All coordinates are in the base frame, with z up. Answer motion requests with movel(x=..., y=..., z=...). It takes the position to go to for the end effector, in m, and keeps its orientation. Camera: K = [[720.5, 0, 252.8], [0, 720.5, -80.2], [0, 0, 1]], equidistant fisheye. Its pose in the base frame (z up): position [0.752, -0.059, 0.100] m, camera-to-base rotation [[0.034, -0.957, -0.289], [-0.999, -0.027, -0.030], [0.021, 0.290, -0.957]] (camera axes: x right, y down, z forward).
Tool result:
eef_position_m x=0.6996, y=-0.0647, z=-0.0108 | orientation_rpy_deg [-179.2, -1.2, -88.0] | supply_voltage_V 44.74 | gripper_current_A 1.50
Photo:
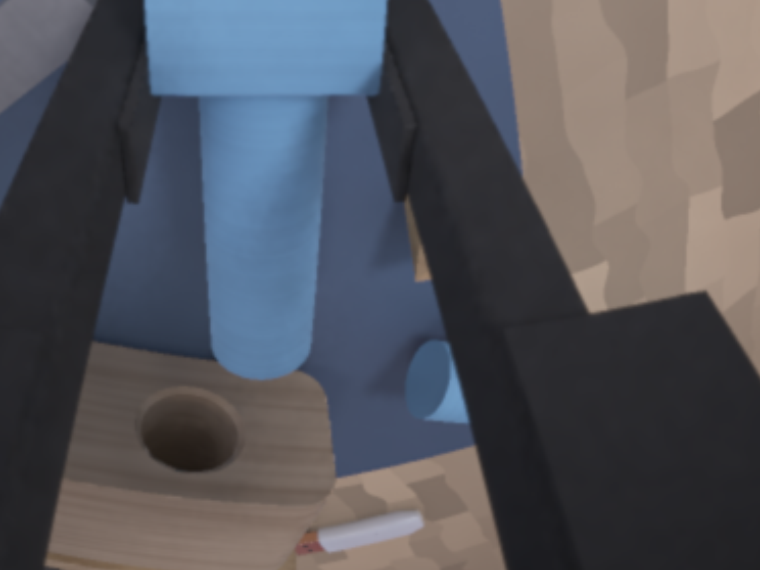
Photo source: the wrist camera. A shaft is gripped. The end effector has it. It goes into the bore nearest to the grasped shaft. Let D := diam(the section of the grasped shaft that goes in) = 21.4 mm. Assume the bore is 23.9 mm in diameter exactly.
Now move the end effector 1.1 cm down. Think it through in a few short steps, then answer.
Now at x=0.6996, y=-0.0647, z=-0.0108
Move by x=0.0000, y=0.0000, z=-0.0110
x: 0.6996 + 0.0000 = 0.6996
y: -0.0647 + 0.0000 = -0.0647
z: -0.0108 - 0.0110 = -0.0218
So: movel(x=0.6996, y=-0.0647, z=-0.0218)

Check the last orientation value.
[-179.2, -1.2, -88.0]

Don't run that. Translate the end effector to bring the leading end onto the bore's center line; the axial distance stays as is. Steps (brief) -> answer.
Now at x=0.6996, y=-0.0647, z=-0.0108
Move by x=0.0017, y=0.0097, z=0.0034
x: 0.6996 + 0.0017 = 0.7013
y: -0.0647 + 0.0097 = -0.0550
z: -0.0108 + 0.0034 = -0.0074
So: movel(x=0.7013, y=-0.0550, z=-0.0074)
